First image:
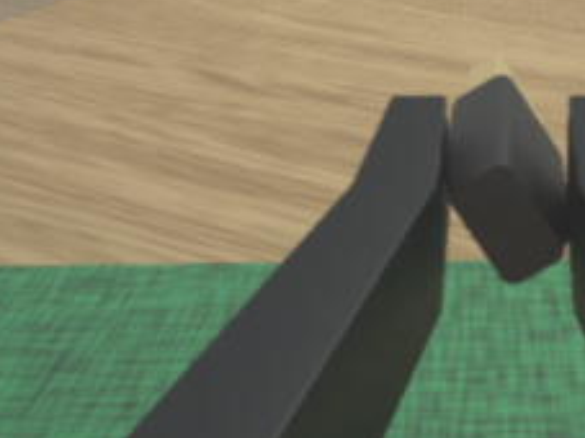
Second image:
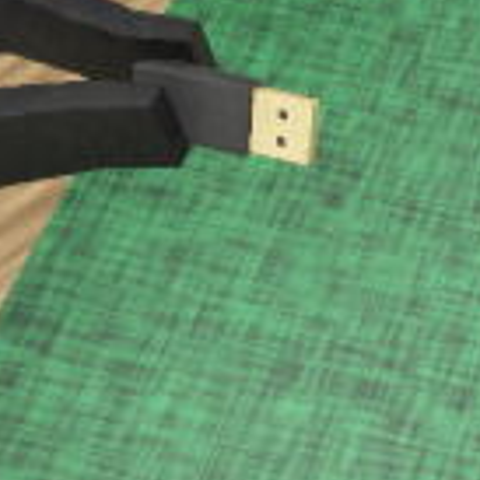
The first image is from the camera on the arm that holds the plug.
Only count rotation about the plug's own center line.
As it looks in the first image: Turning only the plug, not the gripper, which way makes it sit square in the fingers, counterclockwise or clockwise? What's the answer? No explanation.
clockwise
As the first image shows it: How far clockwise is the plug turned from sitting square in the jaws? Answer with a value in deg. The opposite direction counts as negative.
-32
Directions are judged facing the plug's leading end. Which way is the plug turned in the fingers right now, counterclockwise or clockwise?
clockwise
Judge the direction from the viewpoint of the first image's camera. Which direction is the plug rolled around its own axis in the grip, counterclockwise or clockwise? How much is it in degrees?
counterclockwise, 32 deg
